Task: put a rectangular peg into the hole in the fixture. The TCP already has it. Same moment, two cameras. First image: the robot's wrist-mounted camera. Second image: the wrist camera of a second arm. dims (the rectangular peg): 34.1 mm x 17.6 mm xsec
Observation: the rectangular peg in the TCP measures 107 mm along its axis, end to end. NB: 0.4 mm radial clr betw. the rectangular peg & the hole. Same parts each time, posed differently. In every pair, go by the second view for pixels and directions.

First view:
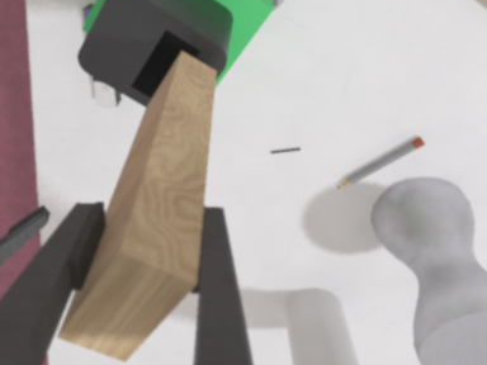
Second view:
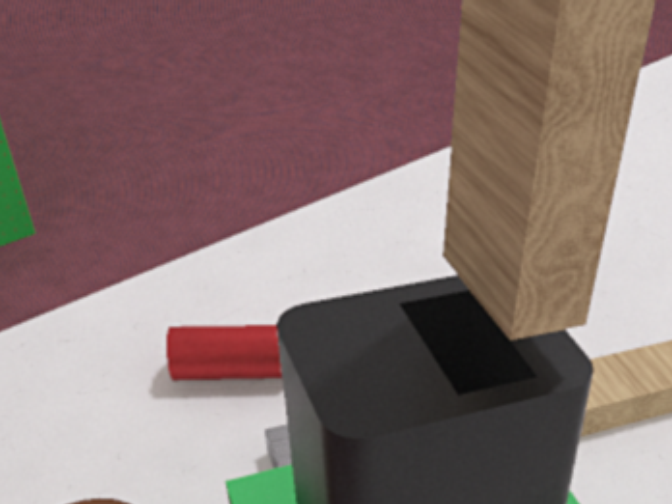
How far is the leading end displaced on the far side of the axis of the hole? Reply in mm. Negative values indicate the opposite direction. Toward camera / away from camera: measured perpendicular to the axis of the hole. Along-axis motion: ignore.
4.9
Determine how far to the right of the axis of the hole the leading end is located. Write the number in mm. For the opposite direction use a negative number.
9.0
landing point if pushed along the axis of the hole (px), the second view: [506, 329]
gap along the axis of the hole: 10.5 mm

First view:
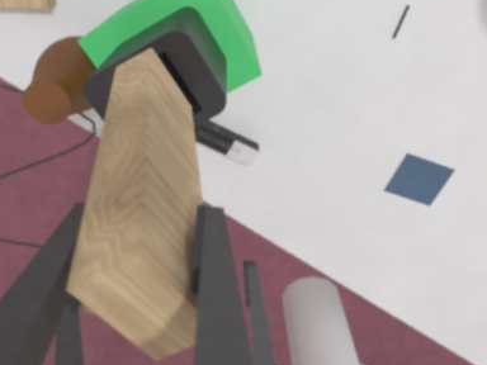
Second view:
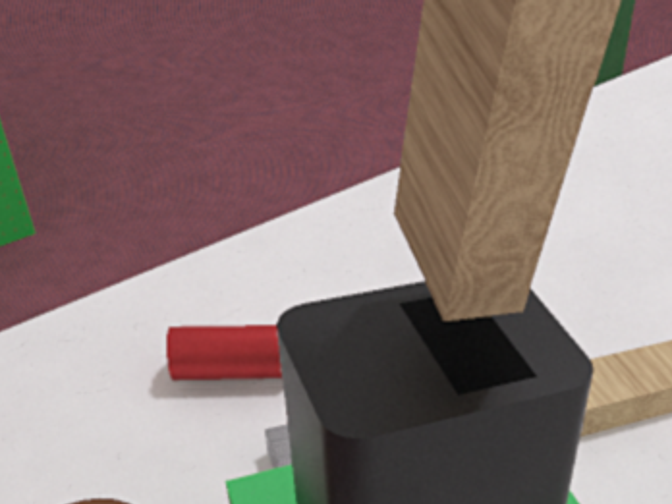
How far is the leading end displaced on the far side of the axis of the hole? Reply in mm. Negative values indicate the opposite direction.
7.3
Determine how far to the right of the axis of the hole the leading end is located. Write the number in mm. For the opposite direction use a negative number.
-3.1
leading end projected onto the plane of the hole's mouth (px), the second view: [452, 318]
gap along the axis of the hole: 14.8 mm

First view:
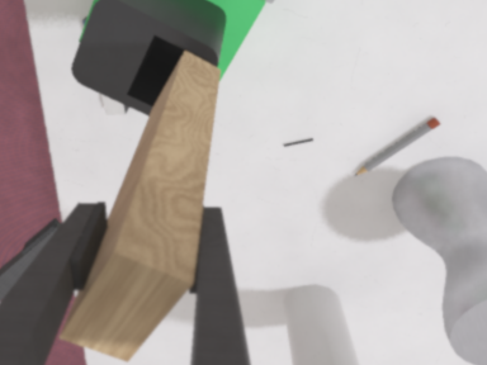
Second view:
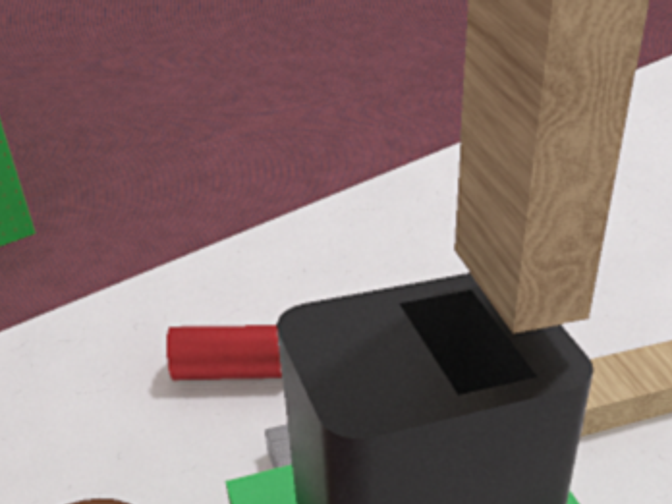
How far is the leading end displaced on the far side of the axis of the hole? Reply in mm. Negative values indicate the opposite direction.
9.9
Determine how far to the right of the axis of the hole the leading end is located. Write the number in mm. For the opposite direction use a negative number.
10.6
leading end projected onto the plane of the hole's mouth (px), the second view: [514, 317]
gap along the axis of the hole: 9.0 mm

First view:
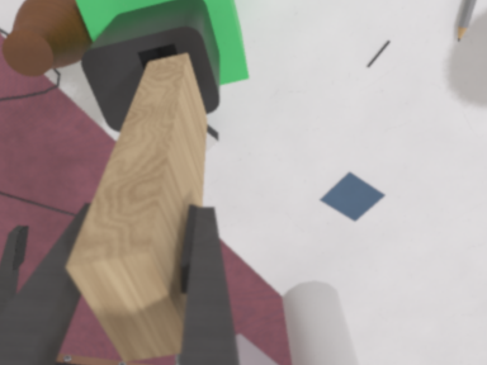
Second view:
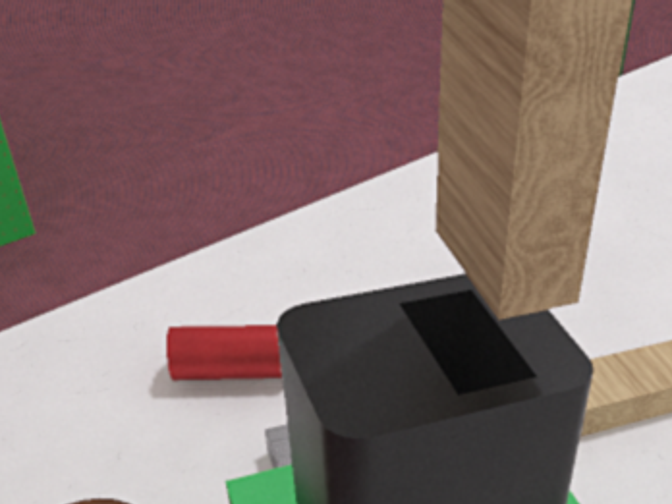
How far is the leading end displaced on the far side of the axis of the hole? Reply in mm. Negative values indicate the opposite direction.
3.6
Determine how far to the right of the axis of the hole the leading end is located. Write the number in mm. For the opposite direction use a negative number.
6.9
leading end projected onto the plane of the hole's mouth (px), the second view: [497, 331]
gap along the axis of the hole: 16.9 mm

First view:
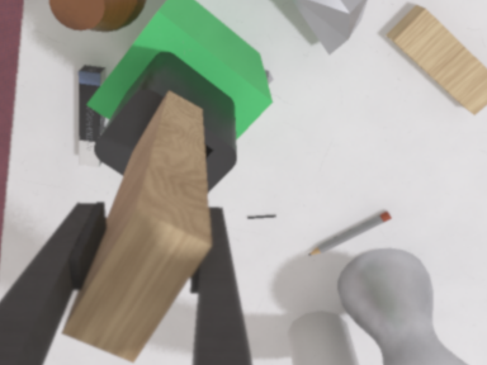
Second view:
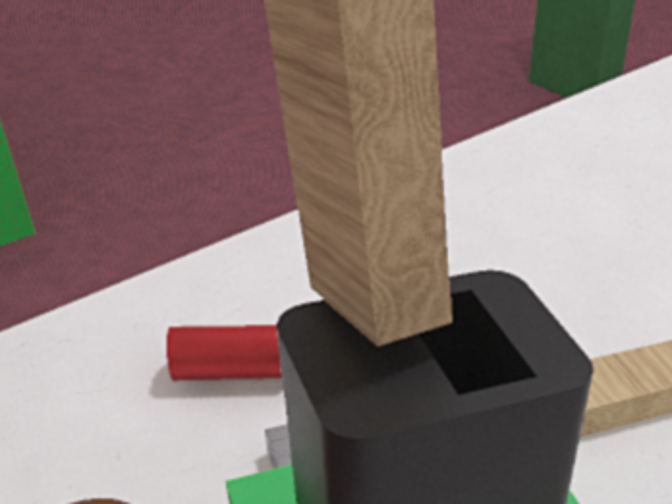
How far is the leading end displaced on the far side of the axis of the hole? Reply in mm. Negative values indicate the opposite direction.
6.5
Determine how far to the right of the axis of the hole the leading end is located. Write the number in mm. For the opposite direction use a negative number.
-19.4
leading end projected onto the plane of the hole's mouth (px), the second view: [378, 318]
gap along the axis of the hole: 3.8 mm
